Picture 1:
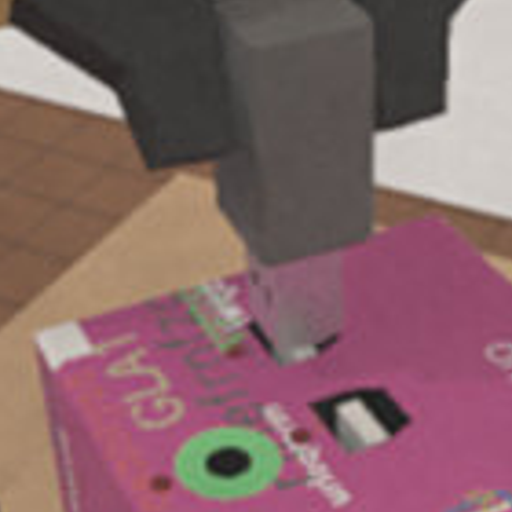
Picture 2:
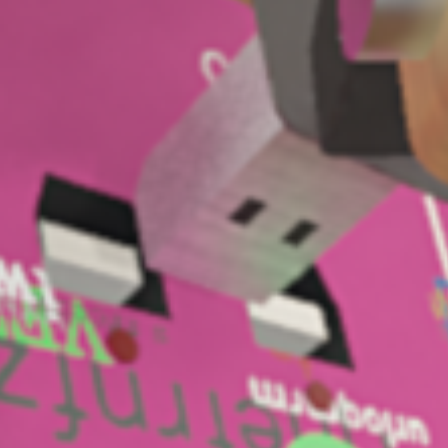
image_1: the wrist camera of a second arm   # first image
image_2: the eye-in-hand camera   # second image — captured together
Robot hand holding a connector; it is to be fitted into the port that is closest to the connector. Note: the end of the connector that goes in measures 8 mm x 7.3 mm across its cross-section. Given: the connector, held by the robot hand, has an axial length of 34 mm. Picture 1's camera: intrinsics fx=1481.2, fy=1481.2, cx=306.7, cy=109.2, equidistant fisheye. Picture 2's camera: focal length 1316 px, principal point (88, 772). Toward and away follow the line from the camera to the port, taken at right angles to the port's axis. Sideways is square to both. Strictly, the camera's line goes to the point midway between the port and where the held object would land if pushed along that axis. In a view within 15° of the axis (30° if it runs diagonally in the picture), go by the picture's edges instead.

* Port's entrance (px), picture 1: (294, 333)
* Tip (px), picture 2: (193, 233)
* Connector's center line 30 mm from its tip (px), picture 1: (288, 53)
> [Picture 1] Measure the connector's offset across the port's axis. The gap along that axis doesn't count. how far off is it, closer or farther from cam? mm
closer, 3.5 mm
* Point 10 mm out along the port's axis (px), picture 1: (291, 253)
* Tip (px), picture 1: (298, 323)
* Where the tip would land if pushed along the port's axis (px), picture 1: (299, 354)
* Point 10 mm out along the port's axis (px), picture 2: (214, 120)
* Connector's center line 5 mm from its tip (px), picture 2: (253, 172)
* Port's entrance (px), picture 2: (100, 244)
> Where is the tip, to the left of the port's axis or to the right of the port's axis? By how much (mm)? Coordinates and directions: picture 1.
Right, 0.4 mm
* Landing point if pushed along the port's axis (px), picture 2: (150, 275)
